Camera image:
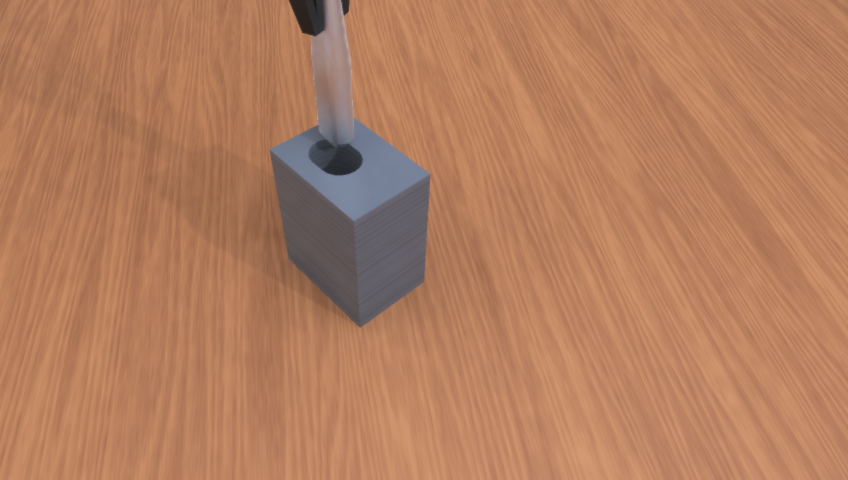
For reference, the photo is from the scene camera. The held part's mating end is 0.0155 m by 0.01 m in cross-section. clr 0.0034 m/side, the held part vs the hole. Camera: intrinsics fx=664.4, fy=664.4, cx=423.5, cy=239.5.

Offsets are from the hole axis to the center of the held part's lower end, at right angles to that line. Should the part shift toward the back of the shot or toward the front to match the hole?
Toward the front
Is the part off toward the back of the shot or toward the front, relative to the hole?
Toward the back
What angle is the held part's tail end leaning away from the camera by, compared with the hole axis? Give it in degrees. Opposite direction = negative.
-0.2
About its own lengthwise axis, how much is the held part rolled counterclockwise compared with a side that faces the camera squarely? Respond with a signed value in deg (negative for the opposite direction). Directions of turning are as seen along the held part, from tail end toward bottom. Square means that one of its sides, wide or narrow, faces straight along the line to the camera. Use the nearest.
35.7
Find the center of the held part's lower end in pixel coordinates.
(337, 140)
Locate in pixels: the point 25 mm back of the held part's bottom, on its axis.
(333, 85)
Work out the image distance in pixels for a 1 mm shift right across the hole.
2.7
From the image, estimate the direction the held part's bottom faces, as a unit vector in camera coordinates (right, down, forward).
[-0.04, 0.67, 0.74]
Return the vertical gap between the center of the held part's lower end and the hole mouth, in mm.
0.2
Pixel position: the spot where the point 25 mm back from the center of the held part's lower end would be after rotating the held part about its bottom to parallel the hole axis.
(332, 85)
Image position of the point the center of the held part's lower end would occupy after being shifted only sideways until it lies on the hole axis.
(335, 156)
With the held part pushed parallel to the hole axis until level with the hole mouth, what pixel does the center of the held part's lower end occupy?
(337, 140)
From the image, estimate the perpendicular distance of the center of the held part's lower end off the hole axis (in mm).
9.1
